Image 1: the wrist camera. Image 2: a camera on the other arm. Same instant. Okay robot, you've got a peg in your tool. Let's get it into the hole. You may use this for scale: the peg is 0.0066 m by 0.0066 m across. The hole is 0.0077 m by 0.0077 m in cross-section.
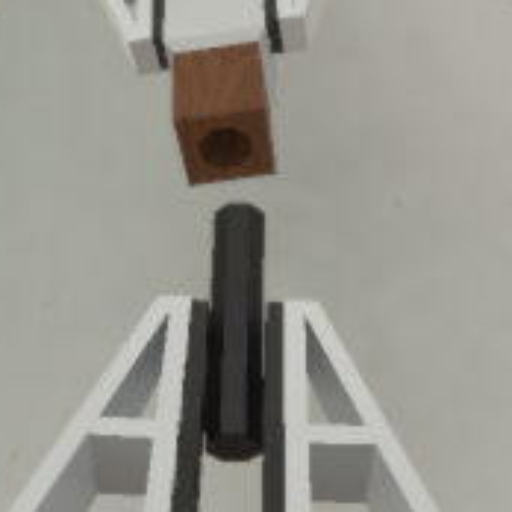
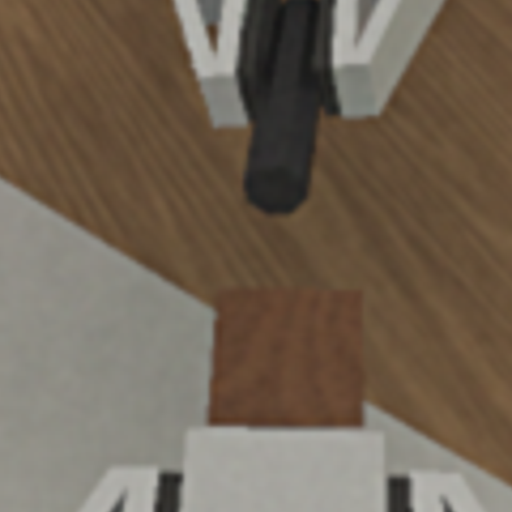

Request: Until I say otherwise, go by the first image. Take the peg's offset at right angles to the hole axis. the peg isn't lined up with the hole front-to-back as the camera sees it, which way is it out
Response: forward, toward the camera

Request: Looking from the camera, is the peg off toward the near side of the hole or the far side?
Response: Near side

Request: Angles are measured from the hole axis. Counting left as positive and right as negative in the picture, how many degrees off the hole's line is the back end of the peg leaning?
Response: 3.6°

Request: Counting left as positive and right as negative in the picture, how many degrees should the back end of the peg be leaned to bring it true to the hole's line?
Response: -3.6°

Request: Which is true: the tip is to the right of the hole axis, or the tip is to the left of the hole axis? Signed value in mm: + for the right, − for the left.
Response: 1.6

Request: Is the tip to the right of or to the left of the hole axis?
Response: Right

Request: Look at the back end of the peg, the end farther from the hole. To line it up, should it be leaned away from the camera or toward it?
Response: Toward it

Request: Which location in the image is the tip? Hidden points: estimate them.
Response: [239, 218]

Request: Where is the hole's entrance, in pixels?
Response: [225, 148]

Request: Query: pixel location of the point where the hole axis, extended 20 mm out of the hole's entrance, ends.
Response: [229, 243]

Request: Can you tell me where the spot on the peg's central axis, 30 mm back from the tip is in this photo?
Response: [234, 411]

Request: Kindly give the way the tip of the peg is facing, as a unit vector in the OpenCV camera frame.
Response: [-0.02, -0.65, 0.76]

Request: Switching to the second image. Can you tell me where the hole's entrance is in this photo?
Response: [289, 334]

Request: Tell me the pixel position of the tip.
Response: [275, 191]

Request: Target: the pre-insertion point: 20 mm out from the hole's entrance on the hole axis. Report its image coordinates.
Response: [293, 195]

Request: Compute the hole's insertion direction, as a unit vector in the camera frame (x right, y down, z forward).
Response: [-0.01, 0.65, -0.76]

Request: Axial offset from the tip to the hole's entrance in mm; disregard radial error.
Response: 17.9 mm

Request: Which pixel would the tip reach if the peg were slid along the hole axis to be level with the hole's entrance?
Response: [270, 317]

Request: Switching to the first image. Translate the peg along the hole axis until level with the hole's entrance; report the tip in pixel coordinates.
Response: [235, 134]

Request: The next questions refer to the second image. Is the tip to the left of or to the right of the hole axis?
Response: Left

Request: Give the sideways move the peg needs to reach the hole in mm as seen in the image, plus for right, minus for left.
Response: +2.0 mm
